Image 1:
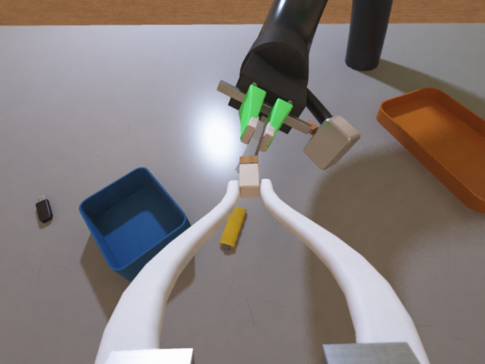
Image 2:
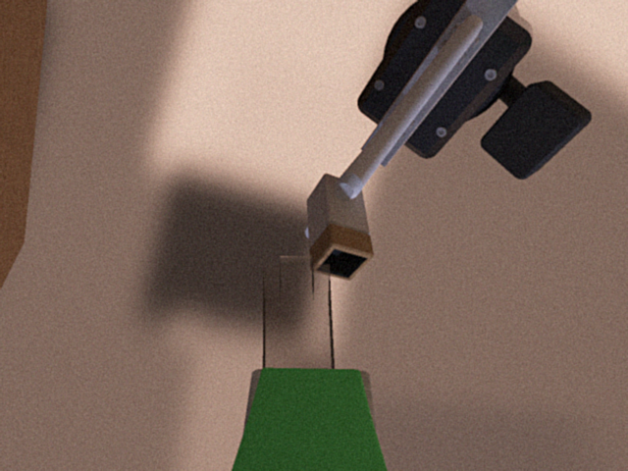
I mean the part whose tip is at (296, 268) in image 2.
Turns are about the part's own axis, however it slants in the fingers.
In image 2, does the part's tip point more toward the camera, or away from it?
away

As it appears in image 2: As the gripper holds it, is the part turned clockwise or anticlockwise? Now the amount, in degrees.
0°

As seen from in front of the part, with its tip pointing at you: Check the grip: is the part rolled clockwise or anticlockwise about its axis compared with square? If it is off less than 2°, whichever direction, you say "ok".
ok
